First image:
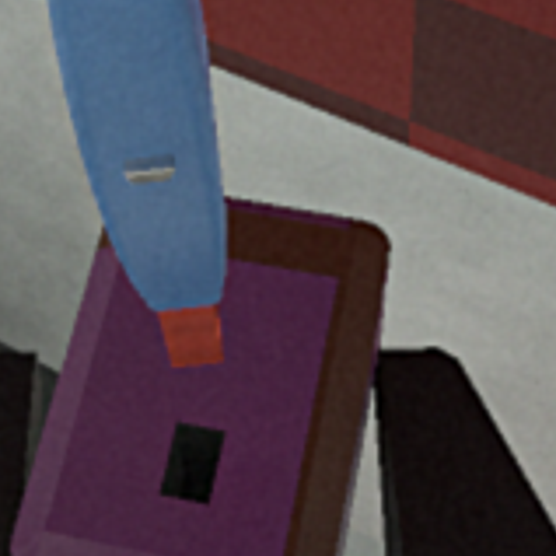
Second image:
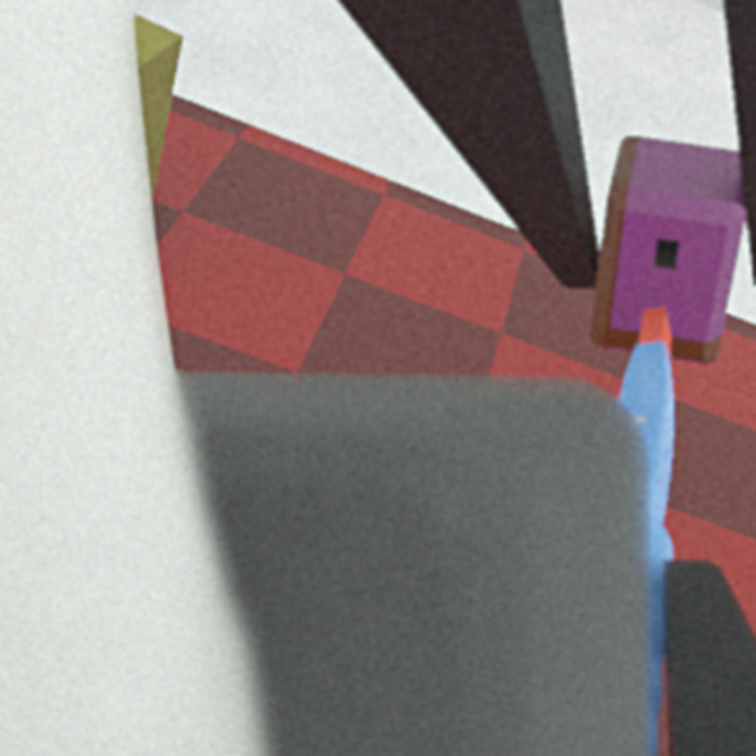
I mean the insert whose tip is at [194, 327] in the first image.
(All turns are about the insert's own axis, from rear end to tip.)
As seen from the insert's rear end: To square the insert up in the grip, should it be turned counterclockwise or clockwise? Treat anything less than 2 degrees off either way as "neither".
clockwise
